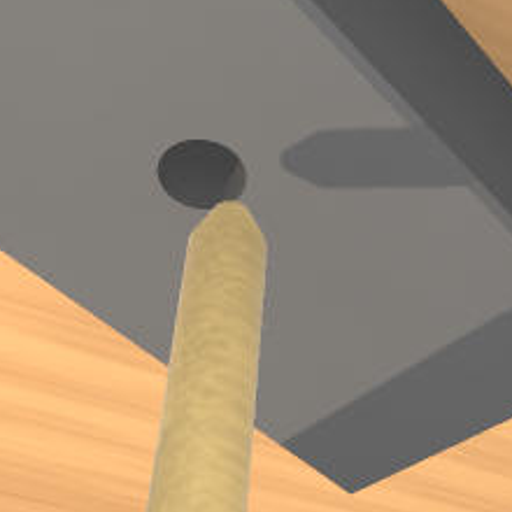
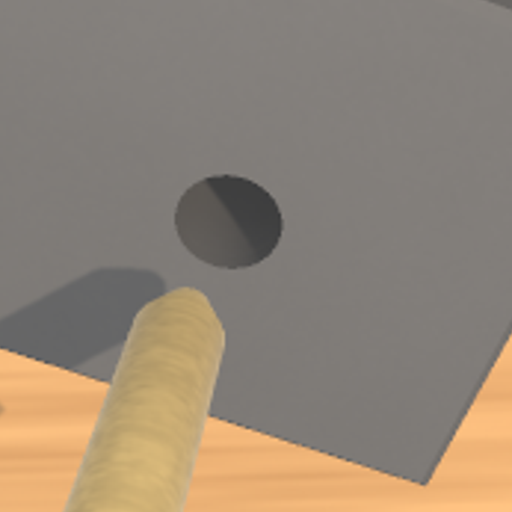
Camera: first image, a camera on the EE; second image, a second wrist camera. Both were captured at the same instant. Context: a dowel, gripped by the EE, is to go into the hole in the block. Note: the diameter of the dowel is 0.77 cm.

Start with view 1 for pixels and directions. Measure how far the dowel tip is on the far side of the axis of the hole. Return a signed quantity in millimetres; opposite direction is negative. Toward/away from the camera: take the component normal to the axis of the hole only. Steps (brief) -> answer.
View 1: leading end at [231, 215], hole at [202, 175]
View 2: leading end at [187, 306], hole at [228, 223]
Let g be the gap along the axis, d the offset away from view 1's camera, and s the offset to the right in view 1
s ≈ 3.6 mm
In view 1 it looks 3.4 mm out along the axis: 0.63 g + 0.78 d - 0.02 s = 3.4
In view 2 it looks 7.6 mm out along the axis: 0.51 g - 0.73 d + 0.44 s = 7.6
Solving: g = 8.4 mm, d = -2.4 mm
Answer: -2.4

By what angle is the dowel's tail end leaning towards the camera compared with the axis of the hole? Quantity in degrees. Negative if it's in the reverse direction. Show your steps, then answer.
If it were straight, the dowel would be seen about 41° from end-on
It's seen about 43° from end-on
Its tail end leans 43 - 41 = 2° farther from the camera, so its leading end points closer to the camera
Answer: -2
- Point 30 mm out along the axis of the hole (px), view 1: [164, 391]
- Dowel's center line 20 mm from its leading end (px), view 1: [213, 370]
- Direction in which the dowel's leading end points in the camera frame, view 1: [-0.02, -0.72, 0.69]
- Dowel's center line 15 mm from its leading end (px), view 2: [154, 413]
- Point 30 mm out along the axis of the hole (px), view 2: [180, 441]
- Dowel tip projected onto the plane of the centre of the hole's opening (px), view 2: [200, 254]
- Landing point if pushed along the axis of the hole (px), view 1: [238, 164]
